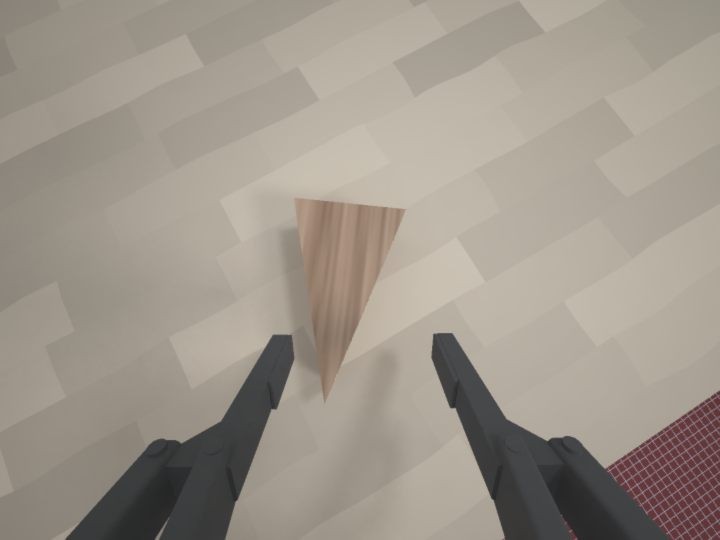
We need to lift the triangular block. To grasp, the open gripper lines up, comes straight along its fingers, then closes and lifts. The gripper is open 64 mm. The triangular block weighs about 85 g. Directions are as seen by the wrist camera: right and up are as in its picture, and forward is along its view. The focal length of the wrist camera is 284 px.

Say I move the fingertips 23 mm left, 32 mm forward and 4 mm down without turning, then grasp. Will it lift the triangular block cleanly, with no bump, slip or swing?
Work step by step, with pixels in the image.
Open fingertips: (266, 338) and (377, 337)
Their height above the table: 23 mm
Way in: clear.
The fingers overlap it by 28 mm from their tips.
Width at the pads: 20 mm
Once gripped, the pads press on it about 15° from head-on.
Weight: about 85 g
Center of mass: (344, 272)
The pads can hold that.
Answer: Yes
